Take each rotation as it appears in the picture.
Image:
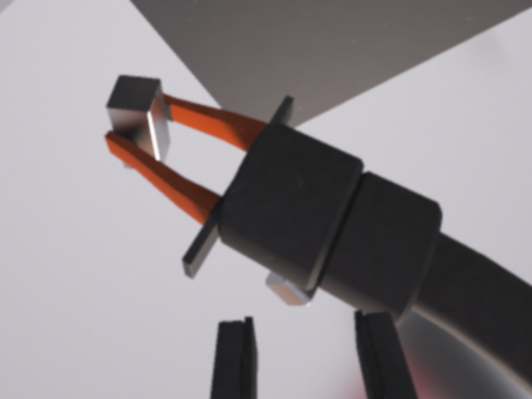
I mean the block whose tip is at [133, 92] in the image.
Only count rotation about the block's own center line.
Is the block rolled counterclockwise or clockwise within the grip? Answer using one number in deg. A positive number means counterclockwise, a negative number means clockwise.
22
